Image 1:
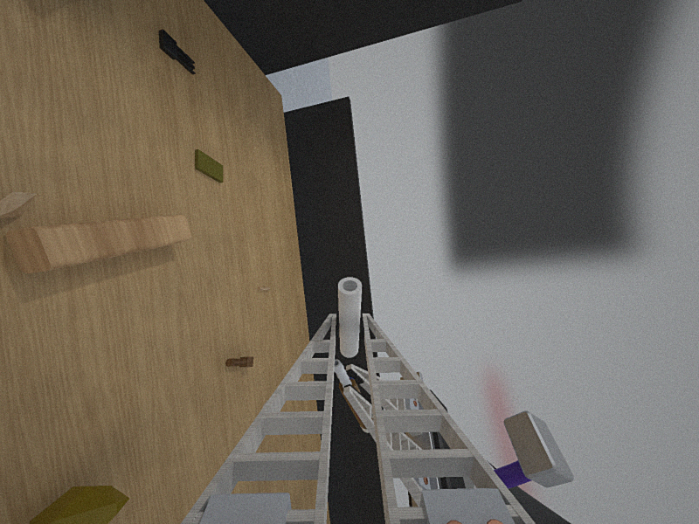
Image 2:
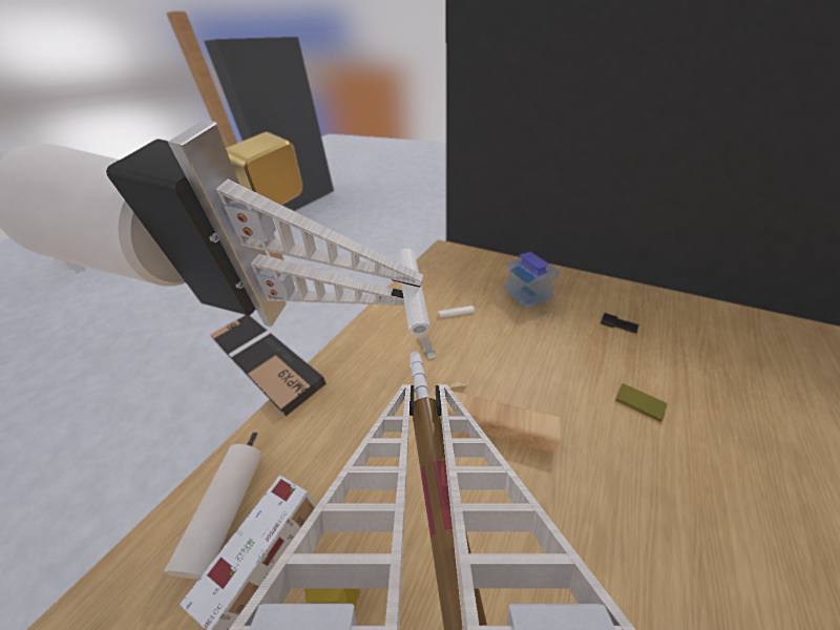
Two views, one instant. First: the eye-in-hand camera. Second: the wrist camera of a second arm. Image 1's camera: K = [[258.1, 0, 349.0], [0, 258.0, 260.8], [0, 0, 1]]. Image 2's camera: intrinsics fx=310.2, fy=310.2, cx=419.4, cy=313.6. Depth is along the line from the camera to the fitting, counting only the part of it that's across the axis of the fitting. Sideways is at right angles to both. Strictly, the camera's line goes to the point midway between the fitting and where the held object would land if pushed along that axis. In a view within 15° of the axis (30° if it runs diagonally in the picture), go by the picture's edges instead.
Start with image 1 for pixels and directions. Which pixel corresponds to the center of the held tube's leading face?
(349, 349)

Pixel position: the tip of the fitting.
(336, 363)

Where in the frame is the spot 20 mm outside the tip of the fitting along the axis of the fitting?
(326, 344)

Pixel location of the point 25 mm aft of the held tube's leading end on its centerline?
(349, 323)

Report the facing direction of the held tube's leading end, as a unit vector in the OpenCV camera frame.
[-0.01, 0.75, 0.66]

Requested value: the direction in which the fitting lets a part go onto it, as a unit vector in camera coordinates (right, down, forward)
[0.23, 0.75, 0.63]

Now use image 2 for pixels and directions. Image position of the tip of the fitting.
(414, 354)

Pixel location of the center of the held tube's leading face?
(419, 329)

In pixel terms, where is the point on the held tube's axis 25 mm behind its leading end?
(412, 290)

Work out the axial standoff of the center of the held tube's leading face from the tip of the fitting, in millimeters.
7.4

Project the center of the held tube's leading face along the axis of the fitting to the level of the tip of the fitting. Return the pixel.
(422, 340)

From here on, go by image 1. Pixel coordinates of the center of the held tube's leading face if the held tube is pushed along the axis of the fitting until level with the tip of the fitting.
(352, 356)

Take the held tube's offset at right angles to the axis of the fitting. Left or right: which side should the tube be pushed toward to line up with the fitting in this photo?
left

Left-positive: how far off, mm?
-10.2 mm

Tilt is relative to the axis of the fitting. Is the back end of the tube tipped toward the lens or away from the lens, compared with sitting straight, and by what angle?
Toward the lens, 7°
